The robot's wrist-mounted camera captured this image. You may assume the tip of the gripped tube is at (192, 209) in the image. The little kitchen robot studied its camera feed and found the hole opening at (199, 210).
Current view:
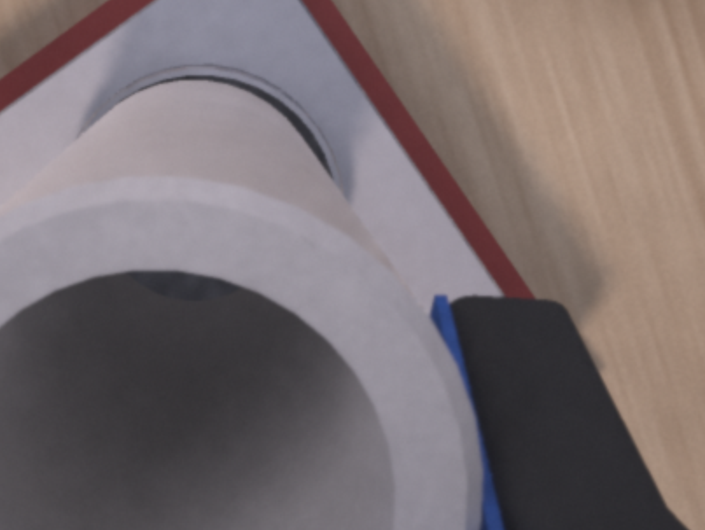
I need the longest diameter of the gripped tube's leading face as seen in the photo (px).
259 px
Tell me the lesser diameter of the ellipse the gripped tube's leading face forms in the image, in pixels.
253 px
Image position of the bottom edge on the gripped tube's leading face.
(191, 334)
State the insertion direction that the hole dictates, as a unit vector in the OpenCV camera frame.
[0.08, -0.15, 0.98]
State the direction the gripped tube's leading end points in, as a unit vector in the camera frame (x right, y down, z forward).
[0.08, -0.15, 0.98]
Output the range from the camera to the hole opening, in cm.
17.1 cm
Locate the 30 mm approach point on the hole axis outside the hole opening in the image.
(196, 251)
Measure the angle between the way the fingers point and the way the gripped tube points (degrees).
28°
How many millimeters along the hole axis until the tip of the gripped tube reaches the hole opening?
Unclear from nearly end-on: roughly 0 to 5 mm. A look from the side would help.
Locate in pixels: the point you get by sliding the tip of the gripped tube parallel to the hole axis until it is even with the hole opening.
(192, 207)
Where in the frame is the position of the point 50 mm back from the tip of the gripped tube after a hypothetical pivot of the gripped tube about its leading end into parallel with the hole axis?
(182, 289)
